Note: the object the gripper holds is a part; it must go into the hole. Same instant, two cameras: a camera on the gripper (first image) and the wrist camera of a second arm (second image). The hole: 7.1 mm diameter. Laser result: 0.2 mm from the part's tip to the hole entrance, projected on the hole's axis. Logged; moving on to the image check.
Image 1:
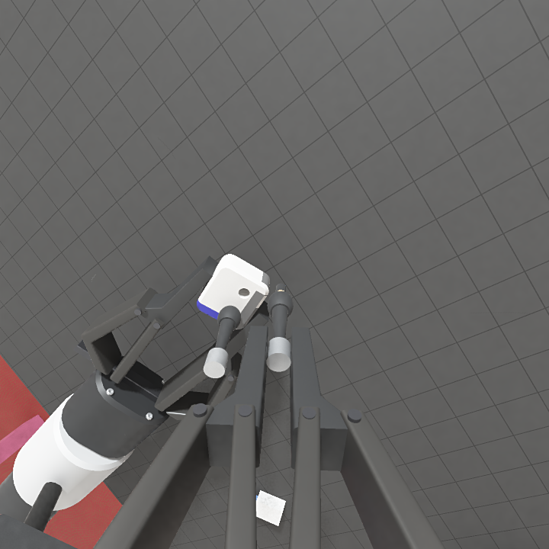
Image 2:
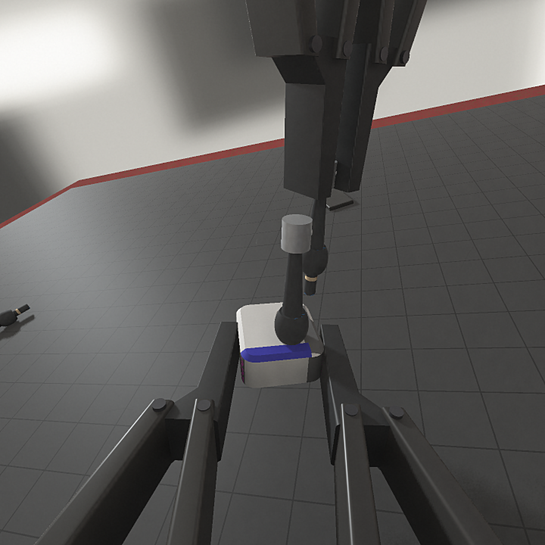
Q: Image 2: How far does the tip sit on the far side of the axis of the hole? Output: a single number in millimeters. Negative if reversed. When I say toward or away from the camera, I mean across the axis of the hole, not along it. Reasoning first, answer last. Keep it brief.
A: Image 2: tip at [309, 292], hole at [283, 314]
Image 1: tip at [280, 287], hole at [244, 293]
Let g be the gap along the axis, d the offset away from image 2's camera, and s the offset to the right in image 2
s ≈ 12.3 mm
In image 2 it looks 11.8 mm out along the axis: 0.81 g + 0.58 d - 0.03 s = 11.8
In image 1 it looks -9.3 mm out along the axis: 0.5 g - 0.73 d + 0.46 s = -9.3
Solving: g = 0.2 mm, d = 20.7 mm
Answer: 20.7
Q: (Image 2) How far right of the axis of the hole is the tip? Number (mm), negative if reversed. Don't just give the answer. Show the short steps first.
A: Tip at [309, 292], hole at [283, 314]
Gap along the axis ≈ 0.2 mm
Pushed straight in, it lands at [309, 293]
Its miss has a component of 24.3 px right
Scale that way ≈ 1.97 px/mm
Offset = 24.3 / 1.97 = 12.3 mm
Answer: 12.3
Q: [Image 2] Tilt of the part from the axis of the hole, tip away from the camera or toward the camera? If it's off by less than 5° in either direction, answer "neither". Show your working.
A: Tip at [309, 292]
30 mm back along its center line: [315, 241]
If it were straight, that would be at [313, 241]
The difference has a component of 0.1 px toward the camera
At about 0.82 px/mm, that's 0.1 / 0.82 = 0.1 mm
Its tail end leans asin(0.1 / 30) = 0° that way
Answer: neither
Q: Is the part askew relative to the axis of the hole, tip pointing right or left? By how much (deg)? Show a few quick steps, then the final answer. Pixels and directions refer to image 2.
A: Tip at [309, 292]
30 mm back along its center line: [315, 241]
If it were straight, that would be at [313, 241]
The difference has a component of 1.7 px right
At about 2.05 px/mm, that's 1.7 / 2.05 = 0.8 mm
Its tail end leans asin(0.8 / 30) = 2° that way, so its tip points left
Answer: 2° left
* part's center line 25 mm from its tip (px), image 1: [280, 309]
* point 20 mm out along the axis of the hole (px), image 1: [239, 310]
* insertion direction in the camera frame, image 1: [0.04, -0.44, 0.90]
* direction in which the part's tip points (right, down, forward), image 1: [0.02, -0.46, 0.89]
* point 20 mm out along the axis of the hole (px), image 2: [285, 278]
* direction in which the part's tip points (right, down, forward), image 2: [-0.05, 0.87, 0.49]
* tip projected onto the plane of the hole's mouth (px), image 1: [280, 286]
